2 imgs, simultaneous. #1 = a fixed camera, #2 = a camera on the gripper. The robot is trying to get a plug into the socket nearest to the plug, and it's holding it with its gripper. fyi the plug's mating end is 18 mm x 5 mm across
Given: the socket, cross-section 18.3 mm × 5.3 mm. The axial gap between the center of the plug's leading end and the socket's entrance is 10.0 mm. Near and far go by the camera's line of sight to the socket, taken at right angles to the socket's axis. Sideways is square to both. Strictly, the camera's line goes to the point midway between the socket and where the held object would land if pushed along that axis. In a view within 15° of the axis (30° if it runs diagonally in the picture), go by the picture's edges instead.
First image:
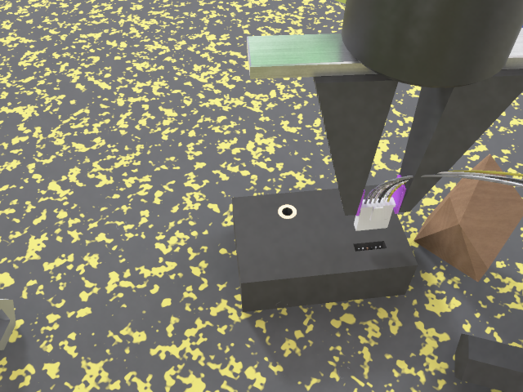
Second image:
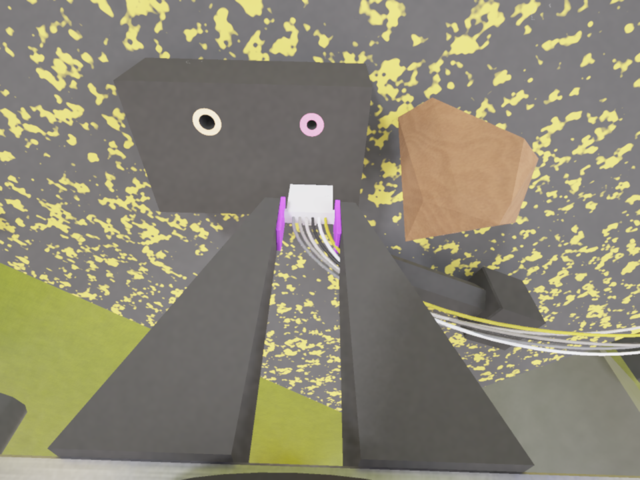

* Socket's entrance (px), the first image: (369, 246)
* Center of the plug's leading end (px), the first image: (370, 226)
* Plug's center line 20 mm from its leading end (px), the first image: (376, 202)
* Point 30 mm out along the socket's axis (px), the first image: (379, 211)
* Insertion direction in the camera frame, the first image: [-0.01, 0.67, 0.74]
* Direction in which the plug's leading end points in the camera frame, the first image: [0.00, 0.68, 0.73]
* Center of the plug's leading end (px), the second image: (311, 189)
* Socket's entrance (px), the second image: (311, 189)
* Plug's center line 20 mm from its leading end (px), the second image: (309, 217)
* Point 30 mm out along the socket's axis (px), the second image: (308, 230)
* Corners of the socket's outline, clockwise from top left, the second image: (291, 183), (331, 184), (330, 194), (292, 193)
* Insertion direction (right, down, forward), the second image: [0.02, -0.66, 0.75]
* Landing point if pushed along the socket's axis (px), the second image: (312, 177)
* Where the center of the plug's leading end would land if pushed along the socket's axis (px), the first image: (367, 237)
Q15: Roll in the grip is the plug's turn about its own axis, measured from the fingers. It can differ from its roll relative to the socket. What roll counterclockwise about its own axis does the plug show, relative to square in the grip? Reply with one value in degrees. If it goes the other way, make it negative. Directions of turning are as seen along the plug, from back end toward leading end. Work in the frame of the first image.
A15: +2
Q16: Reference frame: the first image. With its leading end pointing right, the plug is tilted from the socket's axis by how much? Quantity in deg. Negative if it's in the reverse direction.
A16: +1
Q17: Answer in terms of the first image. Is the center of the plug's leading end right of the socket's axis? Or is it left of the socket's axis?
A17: Left
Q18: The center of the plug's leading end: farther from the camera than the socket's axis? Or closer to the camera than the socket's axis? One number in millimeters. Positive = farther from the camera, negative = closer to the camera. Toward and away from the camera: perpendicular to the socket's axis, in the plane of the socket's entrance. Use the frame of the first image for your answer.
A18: +5.8
